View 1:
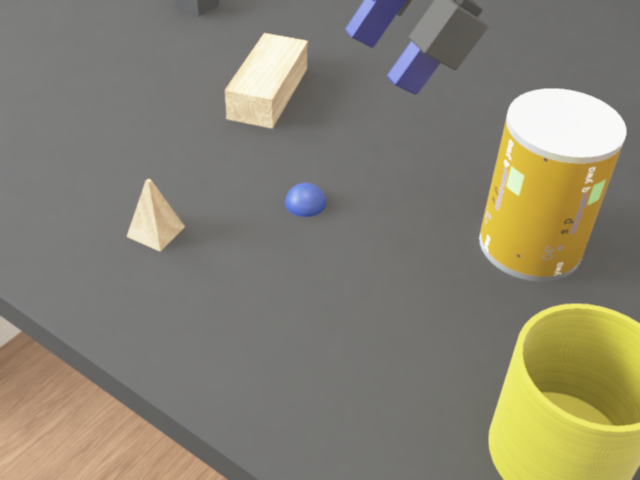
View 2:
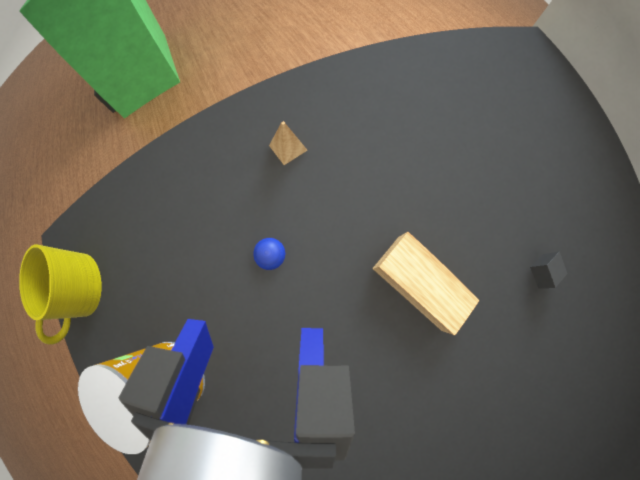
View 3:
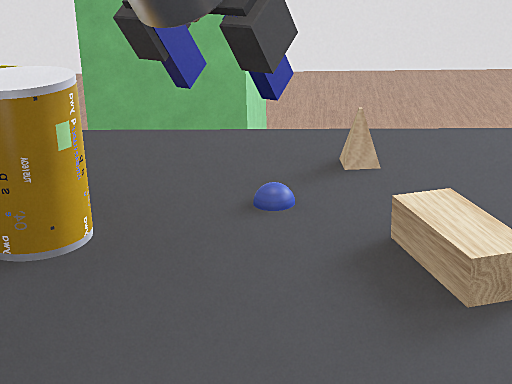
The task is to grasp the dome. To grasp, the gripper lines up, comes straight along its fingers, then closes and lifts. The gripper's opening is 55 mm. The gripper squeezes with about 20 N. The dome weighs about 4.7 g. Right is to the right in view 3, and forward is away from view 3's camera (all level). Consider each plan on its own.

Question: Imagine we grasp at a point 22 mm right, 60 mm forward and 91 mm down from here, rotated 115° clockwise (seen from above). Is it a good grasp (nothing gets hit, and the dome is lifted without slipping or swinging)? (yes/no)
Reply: no

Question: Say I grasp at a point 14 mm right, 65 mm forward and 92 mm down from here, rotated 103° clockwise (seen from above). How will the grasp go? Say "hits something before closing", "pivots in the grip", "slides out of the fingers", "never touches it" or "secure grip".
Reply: never touches it

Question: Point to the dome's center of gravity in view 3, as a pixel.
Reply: (273, 195)
